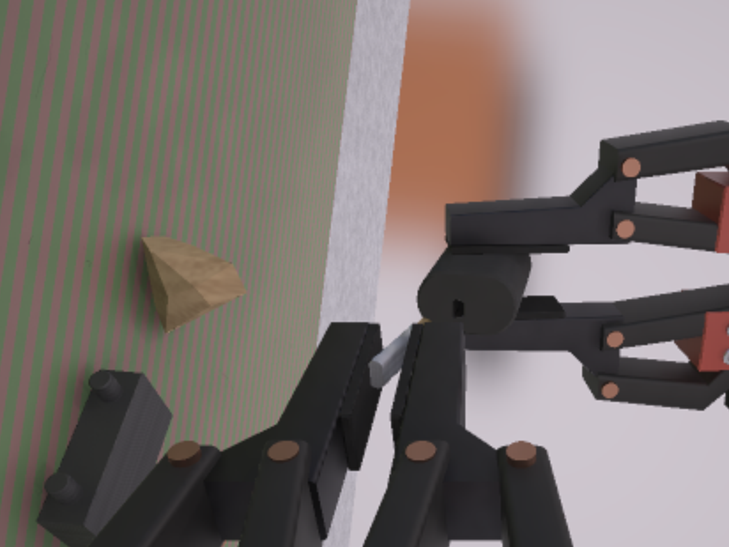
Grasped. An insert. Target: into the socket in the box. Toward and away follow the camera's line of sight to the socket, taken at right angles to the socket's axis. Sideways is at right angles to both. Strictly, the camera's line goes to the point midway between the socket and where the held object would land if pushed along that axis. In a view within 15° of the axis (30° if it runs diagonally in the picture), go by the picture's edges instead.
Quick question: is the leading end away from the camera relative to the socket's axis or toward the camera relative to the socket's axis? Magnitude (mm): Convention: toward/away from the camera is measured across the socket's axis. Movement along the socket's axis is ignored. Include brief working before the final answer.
Leading end at (427, 326), socket at (458, 309)
Gap along the axis ≈ 18.5 mm
Pushed straight in, it lands at (444, 297)
Its miss has a component of 3.1 px toward the camera
Scale that way ≈ 3.94 px/mm
Offset = 3.1 / 3.94 = 0.8 mm
Answer: Toward, 0.8 mm
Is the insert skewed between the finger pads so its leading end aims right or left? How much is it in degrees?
Right, 14 degrees
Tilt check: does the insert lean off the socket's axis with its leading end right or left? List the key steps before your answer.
Leading end at (427, 326)
20 mm back along its center line: (389, 362)
If it were straight, that would be at (404, 364)
The difference has a component of 14.7 px left
At about 5.31 px/mm, that's 14.7 / 5.31 = 2.8 mm
Its back end leans asin(2.8 / 20) = 8° that way, so its leading end points right
Answer: Right
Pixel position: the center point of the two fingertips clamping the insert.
(399, 348)
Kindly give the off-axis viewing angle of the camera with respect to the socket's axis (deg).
23 degrees
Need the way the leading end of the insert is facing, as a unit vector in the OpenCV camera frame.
[0.25, -0.39, 0.89]
